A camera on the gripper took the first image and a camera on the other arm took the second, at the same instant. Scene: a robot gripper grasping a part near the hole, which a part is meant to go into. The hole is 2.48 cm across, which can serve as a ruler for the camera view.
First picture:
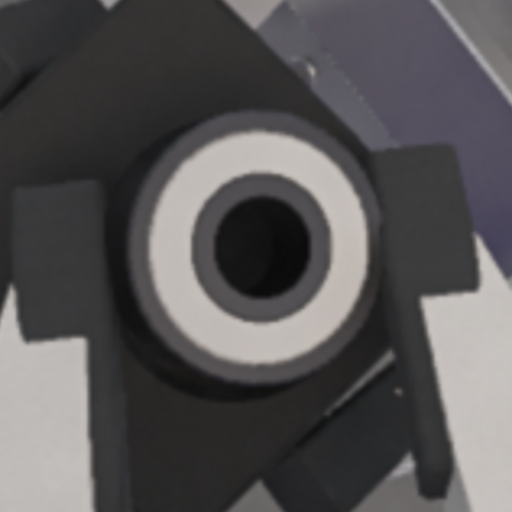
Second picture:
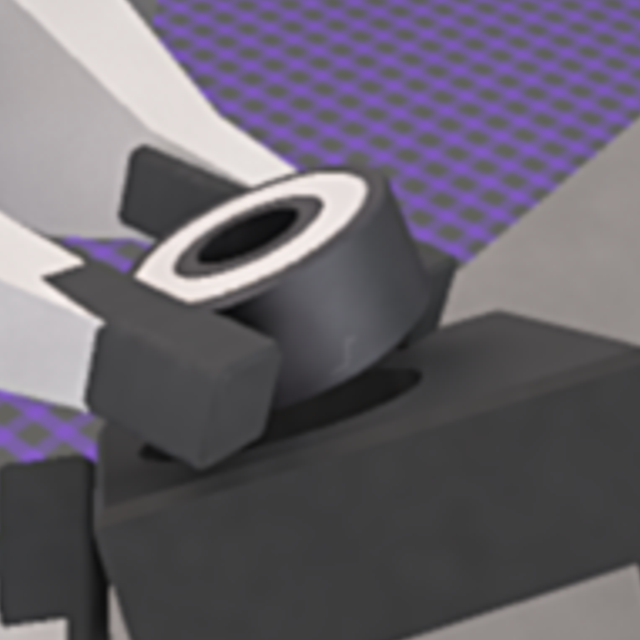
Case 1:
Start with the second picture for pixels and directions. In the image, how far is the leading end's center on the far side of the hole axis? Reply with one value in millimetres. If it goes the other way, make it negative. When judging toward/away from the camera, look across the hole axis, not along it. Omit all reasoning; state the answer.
-2

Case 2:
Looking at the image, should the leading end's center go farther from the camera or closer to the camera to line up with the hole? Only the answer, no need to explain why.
Farther

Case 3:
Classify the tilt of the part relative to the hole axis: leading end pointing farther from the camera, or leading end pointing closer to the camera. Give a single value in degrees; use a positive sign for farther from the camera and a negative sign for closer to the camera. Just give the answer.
16

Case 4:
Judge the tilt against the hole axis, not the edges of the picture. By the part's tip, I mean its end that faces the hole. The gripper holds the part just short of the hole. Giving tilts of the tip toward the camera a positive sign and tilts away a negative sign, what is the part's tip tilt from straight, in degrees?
-16°

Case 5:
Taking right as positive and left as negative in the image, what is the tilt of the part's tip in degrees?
10°

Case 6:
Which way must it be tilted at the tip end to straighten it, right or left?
left
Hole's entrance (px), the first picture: [233, 276]
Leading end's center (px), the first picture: [227, 246]
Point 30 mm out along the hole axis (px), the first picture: [240, 305]
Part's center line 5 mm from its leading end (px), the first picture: [245, 247]
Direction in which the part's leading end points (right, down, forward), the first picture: [-0.39, 0.03, 0.92]
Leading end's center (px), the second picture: [296, 334]
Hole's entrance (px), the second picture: [281, 411]
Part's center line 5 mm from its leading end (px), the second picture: [271, 283]
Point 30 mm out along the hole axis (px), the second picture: [179, 54]
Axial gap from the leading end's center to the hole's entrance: 6 mm
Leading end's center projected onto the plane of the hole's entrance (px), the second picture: [316, 405]
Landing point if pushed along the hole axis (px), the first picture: [226, 243]

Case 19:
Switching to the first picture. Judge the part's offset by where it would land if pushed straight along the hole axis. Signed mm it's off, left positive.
1 mm

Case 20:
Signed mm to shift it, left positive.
-1 mm
